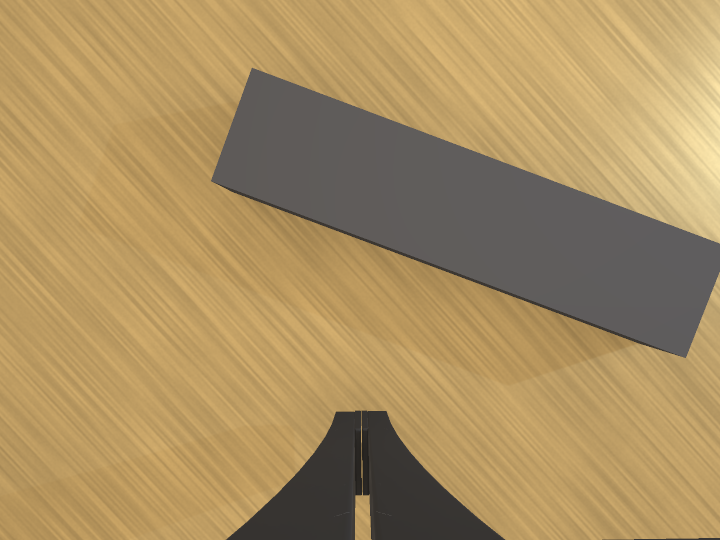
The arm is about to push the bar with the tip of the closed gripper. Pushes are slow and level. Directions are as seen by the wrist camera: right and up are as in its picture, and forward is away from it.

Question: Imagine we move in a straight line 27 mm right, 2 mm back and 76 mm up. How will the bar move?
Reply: It slides, and turns clockwise by about 25° (seen from above).
